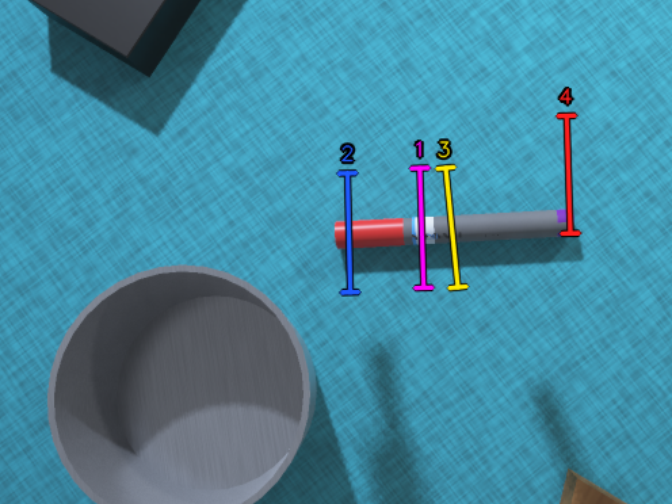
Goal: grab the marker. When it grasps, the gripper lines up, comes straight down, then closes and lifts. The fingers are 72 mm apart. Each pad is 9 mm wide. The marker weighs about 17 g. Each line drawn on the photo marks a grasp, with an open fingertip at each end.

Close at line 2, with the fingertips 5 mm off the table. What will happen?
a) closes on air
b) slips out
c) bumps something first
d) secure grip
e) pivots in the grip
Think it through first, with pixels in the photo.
Open fingertips: (347, 173) and (350, 292)
Way in: clear.
The fingers overlap it by 11 mm from their tips.
Width at the pads: 15 mm
Once gripped, the pads press on it head-on.
Weight: about 17 g
Center of mass: (454, 228), 63 mm horizontally from the middle of where it's gripped
The pads can hold that.
Answer: d
